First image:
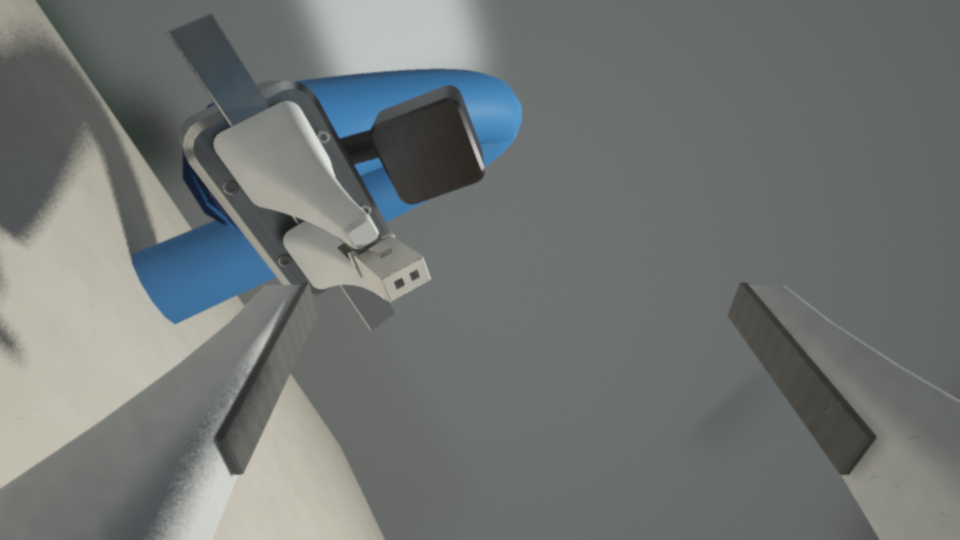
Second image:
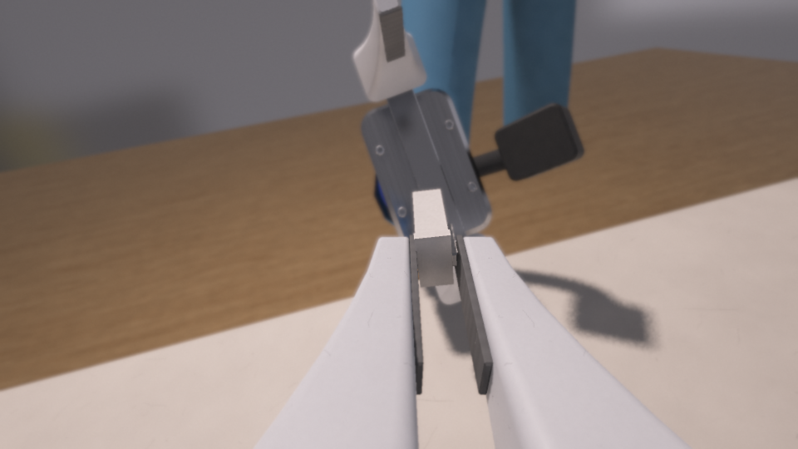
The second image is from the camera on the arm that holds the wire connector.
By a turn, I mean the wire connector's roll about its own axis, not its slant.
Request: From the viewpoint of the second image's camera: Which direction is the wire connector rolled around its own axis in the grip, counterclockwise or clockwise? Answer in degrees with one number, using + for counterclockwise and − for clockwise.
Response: 7
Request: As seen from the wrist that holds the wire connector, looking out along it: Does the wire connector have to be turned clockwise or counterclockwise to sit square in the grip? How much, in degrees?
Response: clockwise, 7 degrees
